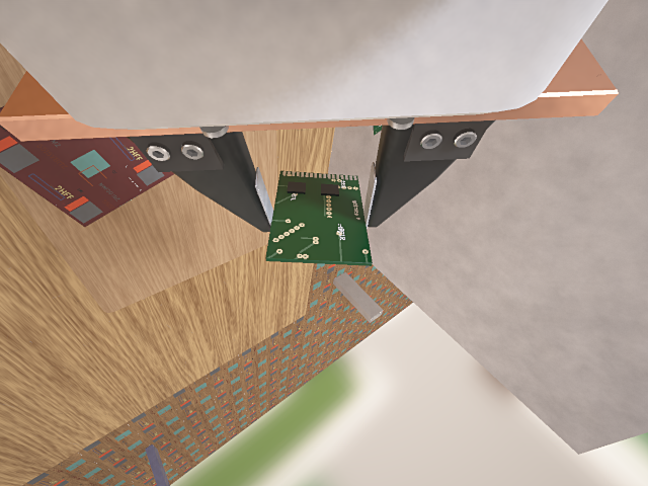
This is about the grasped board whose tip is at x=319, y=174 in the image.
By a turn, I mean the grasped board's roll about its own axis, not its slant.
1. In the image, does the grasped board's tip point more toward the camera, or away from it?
away
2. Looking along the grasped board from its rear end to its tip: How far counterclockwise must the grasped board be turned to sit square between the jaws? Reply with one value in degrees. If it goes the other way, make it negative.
+7
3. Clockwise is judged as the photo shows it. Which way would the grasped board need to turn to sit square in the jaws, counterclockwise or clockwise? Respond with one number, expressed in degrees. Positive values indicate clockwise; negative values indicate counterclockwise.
-7
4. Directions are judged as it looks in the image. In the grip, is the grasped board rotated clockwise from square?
yes
